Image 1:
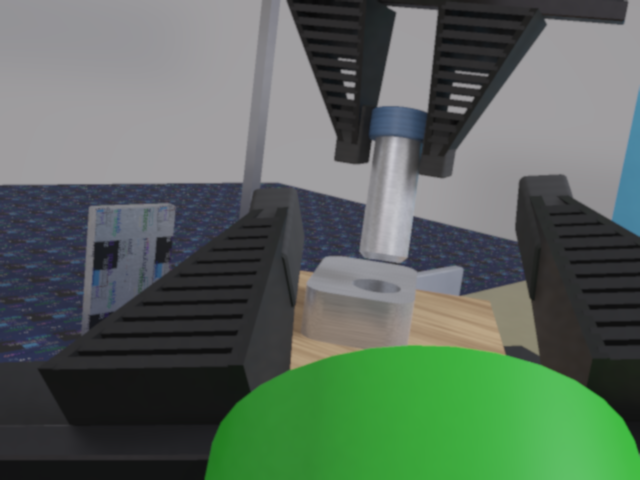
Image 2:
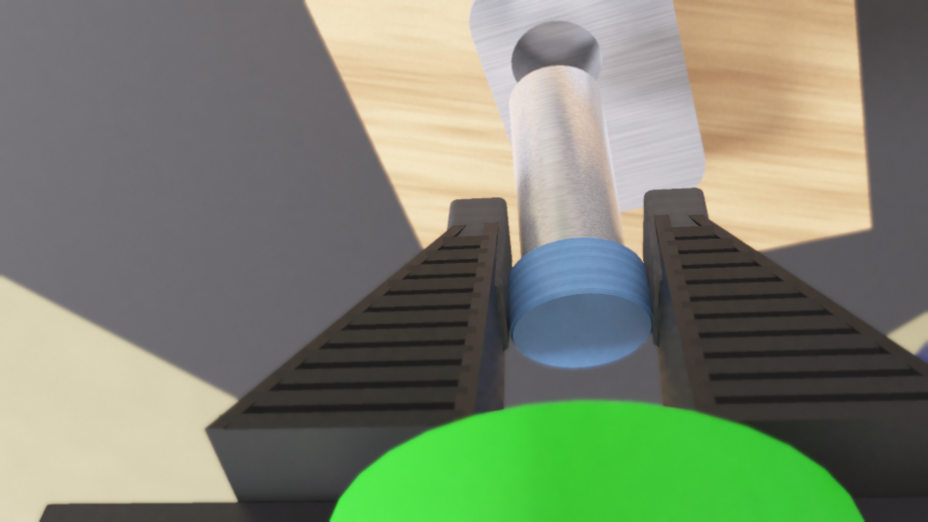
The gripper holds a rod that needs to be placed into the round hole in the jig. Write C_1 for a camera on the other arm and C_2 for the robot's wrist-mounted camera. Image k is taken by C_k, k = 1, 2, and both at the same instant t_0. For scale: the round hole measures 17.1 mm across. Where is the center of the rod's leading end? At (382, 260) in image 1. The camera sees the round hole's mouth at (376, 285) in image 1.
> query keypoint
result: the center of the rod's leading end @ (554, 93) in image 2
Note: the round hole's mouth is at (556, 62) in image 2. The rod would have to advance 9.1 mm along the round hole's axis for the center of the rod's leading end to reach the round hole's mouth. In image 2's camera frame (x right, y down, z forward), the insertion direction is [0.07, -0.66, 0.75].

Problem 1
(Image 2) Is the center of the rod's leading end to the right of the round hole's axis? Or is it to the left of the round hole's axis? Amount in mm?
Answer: 0 mm
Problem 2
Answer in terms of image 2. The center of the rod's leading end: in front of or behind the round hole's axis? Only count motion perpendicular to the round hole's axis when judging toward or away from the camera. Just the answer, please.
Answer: behind
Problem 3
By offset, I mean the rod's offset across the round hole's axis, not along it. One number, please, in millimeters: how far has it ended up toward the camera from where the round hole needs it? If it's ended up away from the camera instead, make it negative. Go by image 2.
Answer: -1 mm
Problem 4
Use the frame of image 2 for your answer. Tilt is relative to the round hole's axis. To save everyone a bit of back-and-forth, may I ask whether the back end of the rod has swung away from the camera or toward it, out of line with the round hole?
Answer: Away
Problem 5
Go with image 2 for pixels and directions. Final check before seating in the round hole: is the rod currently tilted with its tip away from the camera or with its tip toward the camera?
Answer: It is tilted with its tip 12° toward the camera.
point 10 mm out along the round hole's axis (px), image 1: (380, 257)
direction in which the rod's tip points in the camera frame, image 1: [-0.14, 0.99, -0.03]
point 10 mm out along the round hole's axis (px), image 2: (556, 90)
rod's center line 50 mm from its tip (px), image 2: (581, 324)
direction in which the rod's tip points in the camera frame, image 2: [-0.02, -0.80, 0.60]
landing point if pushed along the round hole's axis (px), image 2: (554, 68)
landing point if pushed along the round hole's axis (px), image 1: (378, 285)
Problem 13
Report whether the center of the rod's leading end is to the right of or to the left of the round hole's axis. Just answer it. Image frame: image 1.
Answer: right
